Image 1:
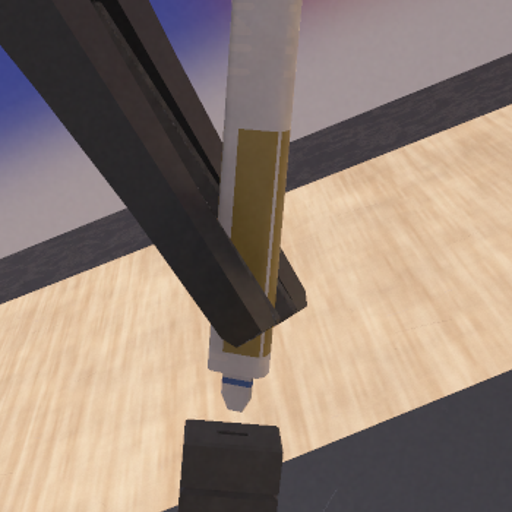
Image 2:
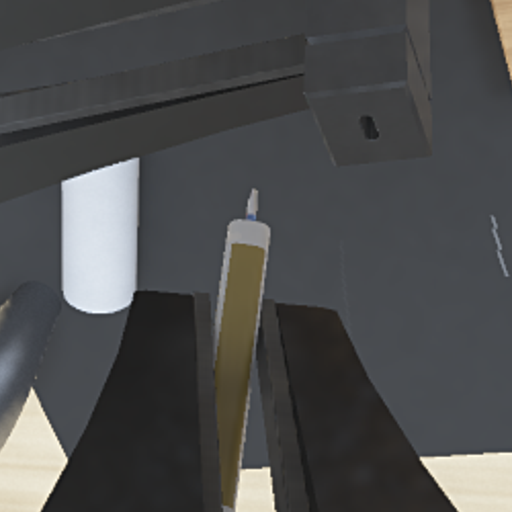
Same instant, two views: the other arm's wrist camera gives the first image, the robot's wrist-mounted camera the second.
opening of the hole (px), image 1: x=232, y=433
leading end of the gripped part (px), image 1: x=235, y=410
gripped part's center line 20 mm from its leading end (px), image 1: x=248, y=241
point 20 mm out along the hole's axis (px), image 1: x=247, y=277
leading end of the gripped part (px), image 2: x=253, y=194
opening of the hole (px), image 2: x=369, y=128
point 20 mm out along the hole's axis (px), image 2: x=368, y=316
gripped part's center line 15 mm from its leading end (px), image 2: x=234, y=335
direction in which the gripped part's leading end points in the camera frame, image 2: [0.21, -0.81, 0.55]
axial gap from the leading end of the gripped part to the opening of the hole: 6.4 mm
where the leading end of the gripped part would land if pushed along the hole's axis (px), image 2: x=256, y=138
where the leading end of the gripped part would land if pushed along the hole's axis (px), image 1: x=230, y=462

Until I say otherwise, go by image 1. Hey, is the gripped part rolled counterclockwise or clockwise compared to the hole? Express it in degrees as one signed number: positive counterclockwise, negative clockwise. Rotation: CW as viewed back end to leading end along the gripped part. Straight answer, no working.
-20

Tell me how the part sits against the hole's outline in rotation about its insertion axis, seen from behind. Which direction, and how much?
Clockwise, 20 degrees

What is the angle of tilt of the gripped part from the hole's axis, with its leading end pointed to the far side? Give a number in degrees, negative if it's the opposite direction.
4

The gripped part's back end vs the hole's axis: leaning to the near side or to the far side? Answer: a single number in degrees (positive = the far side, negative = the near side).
-4

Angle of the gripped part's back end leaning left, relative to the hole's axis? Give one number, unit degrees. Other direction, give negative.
1

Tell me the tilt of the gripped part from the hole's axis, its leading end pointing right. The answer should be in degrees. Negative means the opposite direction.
1

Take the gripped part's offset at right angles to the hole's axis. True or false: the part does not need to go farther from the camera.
False

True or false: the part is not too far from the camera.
True
